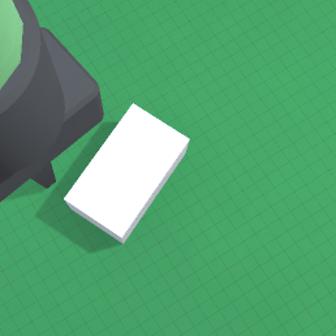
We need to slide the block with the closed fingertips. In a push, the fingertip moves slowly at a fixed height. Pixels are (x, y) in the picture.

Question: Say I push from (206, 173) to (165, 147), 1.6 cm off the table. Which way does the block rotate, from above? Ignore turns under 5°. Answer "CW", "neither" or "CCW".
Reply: CCW
